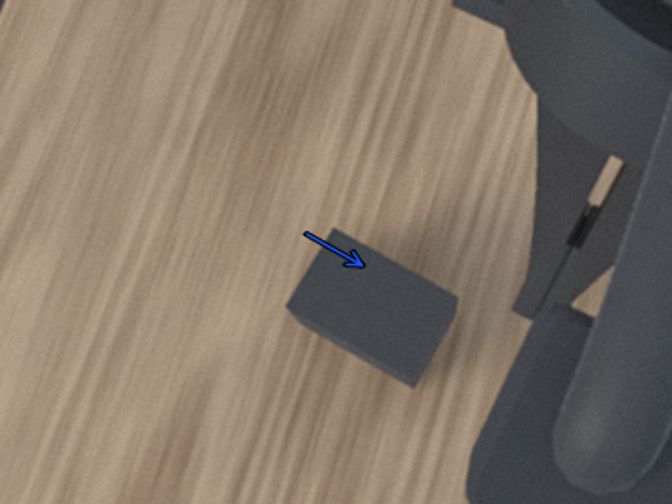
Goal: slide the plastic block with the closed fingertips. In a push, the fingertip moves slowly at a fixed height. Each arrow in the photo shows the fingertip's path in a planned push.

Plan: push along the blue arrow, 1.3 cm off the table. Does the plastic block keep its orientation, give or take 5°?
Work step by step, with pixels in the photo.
The push goes from [306, 233] to [361, 265].
In the photo, it goes mostly right.
The center of mass is at [375, 311]. Projected to the push's height, it's at [376, 315].
The push's line passes above the center of mass.
Pushing right, above the center of mass, turns it clockwise.
Answer: No.
